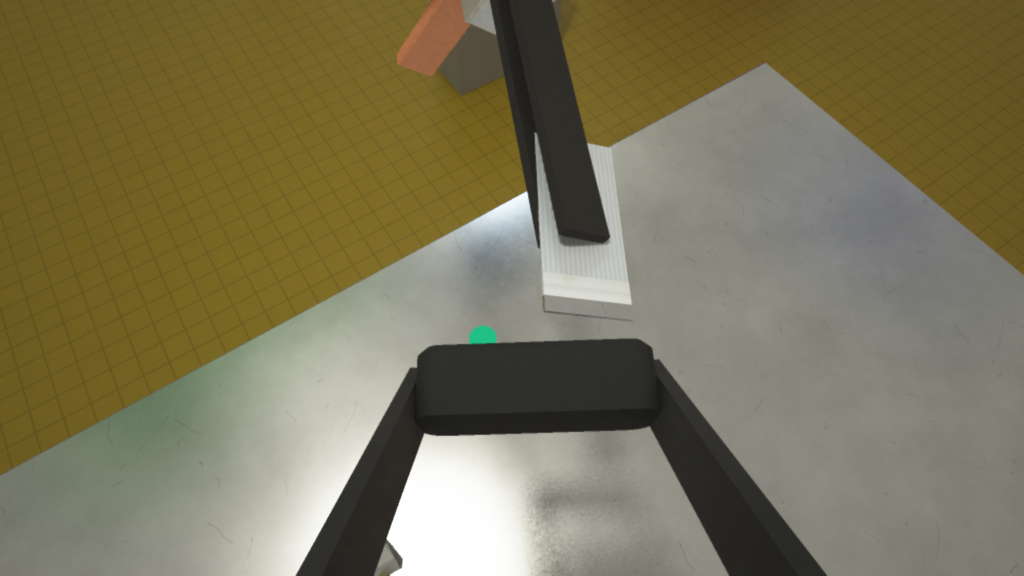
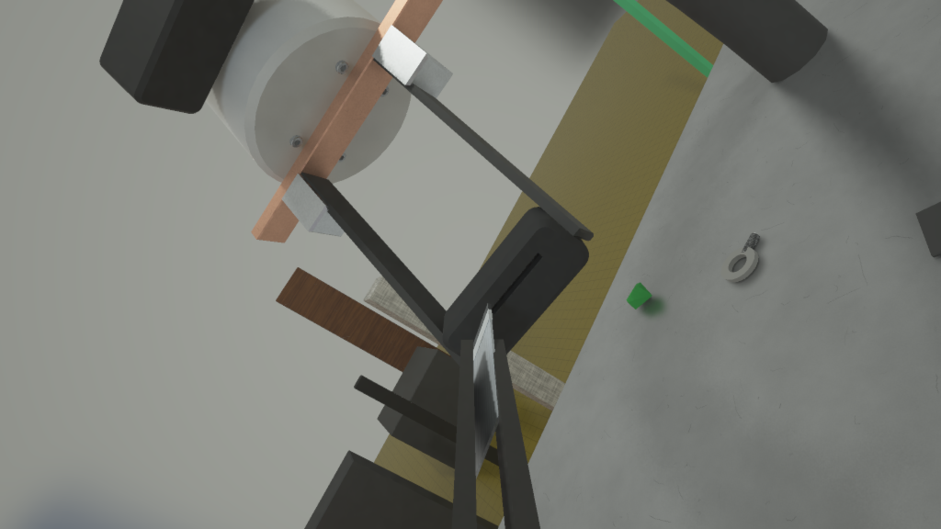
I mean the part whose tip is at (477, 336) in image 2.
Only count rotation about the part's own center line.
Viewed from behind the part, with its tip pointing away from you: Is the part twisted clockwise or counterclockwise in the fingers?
clockwise
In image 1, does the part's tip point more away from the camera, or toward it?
toward
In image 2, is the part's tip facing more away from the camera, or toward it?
away
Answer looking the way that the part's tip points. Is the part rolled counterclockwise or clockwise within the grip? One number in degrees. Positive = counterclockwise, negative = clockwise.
-18
